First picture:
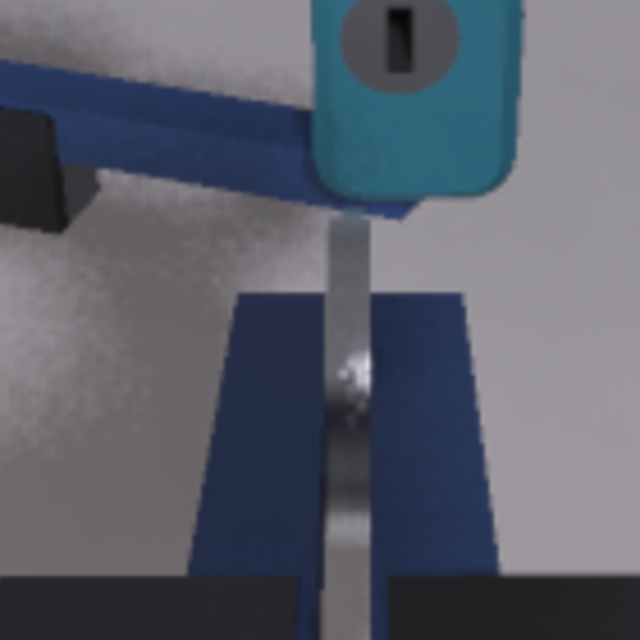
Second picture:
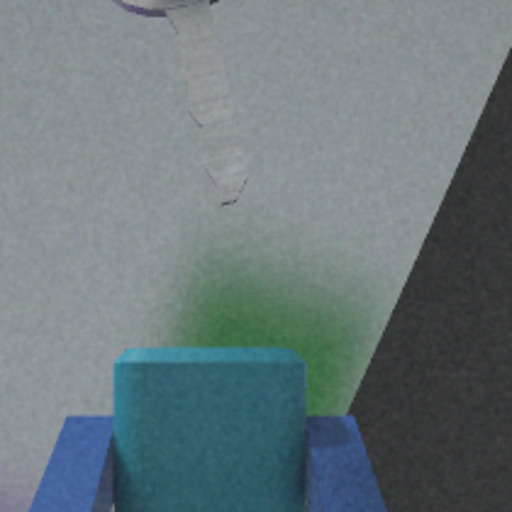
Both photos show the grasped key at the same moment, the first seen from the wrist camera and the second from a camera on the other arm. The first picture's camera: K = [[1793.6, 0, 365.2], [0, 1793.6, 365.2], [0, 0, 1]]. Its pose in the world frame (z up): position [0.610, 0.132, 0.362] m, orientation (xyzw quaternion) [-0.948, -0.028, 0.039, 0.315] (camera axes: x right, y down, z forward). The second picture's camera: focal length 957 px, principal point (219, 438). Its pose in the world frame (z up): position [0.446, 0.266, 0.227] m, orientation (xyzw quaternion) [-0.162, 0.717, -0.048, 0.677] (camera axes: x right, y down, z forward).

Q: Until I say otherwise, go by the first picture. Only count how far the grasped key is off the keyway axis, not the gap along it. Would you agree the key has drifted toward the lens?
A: No

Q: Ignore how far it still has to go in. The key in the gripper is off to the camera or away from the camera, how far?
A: Away from the camera, 9.3 mm.

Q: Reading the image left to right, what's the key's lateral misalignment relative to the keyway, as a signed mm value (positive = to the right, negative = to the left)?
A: -5.8 mm

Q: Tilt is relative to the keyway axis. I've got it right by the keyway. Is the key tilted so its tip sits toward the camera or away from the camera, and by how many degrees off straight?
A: Tip away from the camera, 13°
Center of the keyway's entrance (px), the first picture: (399, 40)
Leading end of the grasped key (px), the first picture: (353, 218)
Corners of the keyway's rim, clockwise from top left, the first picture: (386, 6), (414, 6), (412, 72), (386, 72)
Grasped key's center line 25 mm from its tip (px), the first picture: (351, 307)
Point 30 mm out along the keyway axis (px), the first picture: (410, 178)
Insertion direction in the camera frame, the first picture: [-0.02, -0.59, 0.81]
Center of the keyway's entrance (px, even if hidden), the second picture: (166, 349)
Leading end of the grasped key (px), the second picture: (228, 203)
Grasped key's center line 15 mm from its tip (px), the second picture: (205, 102)
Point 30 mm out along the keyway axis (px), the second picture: (165, 153)
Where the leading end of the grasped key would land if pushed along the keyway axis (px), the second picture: (228, 348)
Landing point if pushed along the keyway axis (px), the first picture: (350, 118)

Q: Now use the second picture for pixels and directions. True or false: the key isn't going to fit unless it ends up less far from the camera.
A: False

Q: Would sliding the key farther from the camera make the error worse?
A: No
